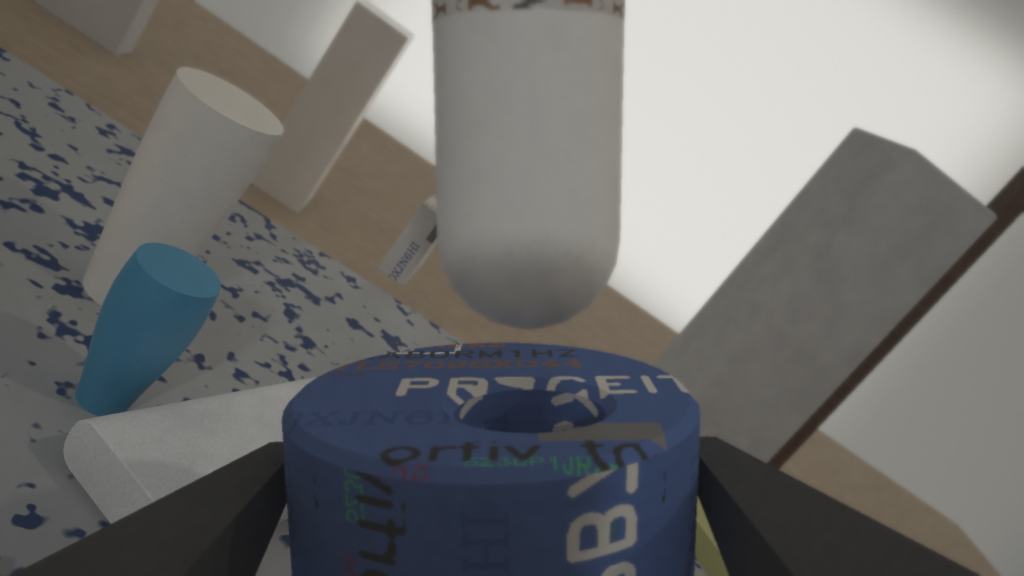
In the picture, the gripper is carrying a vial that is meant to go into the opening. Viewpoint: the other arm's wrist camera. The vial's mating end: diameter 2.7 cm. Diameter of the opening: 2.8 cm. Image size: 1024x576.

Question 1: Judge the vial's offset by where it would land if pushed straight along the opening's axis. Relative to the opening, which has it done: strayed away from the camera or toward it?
toward
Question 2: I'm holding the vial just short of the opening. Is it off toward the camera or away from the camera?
It's off toward the camera.
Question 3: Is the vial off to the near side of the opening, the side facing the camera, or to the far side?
near
